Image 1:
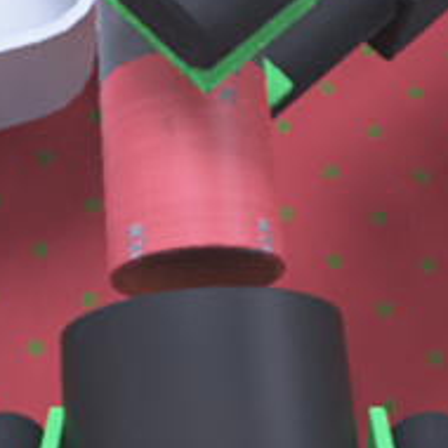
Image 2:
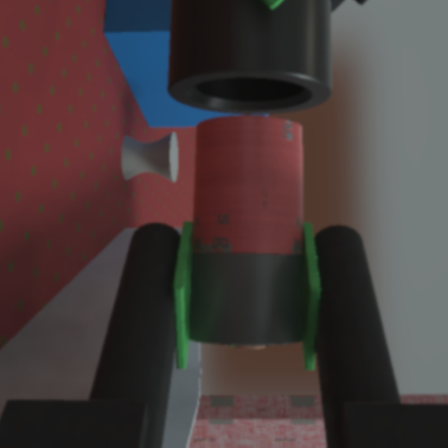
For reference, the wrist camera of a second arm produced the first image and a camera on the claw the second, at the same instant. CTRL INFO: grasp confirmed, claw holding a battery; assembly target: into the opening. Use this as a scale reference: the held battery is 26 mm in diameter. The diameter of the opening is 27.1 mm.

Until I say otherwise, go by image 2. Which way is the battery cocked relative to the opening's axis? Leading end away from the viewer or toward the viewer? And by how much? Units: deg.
0°

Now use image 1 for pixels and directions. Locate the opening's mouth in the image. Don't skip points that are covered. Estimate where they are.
(202, 329)

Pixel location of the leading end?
(198, 277)

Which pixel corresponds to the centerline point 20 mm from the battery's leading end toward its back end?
(188, 153)

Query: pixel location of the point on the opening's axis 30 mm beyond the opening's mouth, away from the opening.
(187, 141)

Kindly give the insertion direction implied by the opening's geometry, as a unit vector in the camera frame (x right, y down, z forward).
[0.08, 0.93, -0.36]

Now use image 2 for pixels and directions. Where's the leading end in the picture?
(249, 126)

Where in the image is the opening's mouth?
(249, 95)

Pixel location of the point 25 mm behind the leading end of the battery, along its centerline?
(247, 229)

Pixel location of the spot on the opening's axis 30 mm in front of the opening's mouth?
(247, 217)

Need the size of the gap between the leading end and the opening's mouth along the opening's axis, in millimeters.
8 mm

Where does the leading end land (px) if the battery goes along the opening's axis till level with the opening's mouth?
(249, 95)

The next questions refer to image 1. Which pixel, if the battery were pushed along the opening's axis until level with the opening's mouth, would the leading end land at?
(202, 329)

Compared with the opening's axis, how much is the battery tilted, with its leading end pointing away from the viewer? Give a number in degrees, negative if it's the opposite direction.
0
